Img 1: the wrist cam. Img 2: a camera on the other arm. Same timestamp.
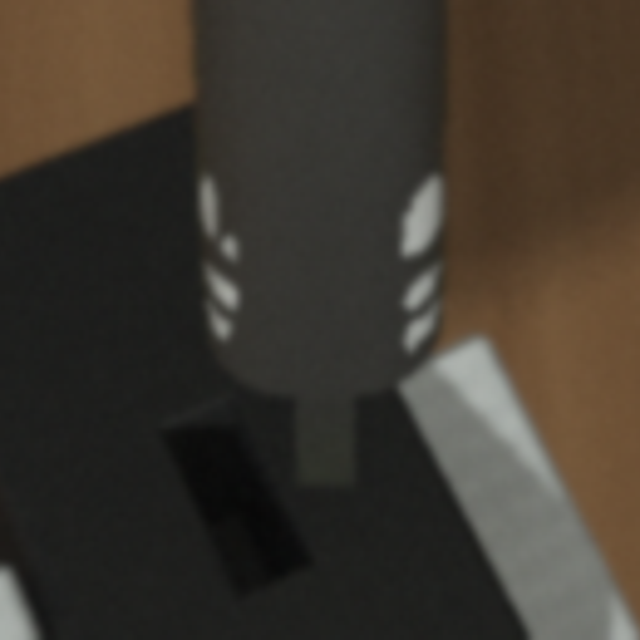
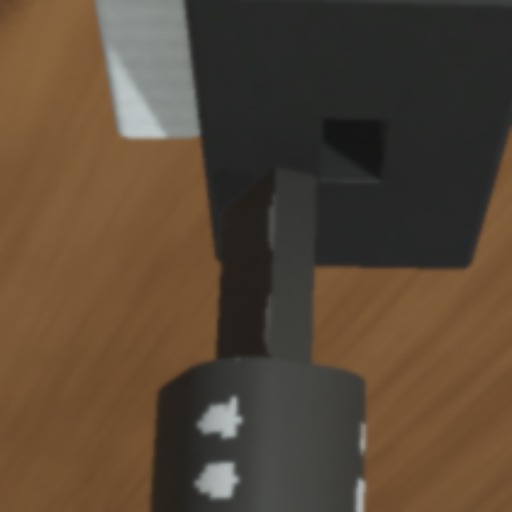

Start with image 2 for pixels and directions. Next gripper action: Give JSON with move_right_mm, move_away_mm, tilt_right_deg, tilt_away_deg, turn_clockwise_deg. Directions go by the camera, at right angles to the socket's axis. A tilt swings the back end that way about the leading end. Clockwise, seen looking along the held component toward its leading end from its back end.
{"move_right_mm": 5.7, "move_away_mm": -1.1, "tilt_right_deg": 0, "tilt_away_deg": 0, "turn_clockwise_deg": -25}
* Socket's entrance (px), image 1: (235, 493)
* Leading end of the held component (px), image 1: (326, 408)
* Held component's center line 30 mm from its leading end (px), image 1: (320, 78)
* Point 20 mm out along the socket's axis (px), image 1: (226, 292)
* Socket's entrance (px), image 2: (352, 152)
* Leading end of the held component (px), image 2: (268, 192)
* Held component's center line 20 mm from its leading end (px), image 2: (256, 496)
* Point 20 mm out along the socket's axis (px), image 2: (348, 448)
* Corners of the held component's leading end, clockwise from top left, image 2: (226, 209), (275, 166), (314, 174), (262, 216)
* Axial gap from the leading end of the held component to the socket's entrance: 3 mm
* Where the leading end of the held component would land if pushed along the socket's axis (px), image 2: (270, 156)
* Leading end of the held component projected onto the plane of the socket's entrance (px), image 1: (326, 432)
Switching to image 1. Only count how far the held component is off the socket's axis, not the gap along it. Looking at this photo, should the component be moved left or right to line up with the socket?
It should be moved left.
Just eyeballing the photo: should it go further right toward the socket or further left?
It should go further left.
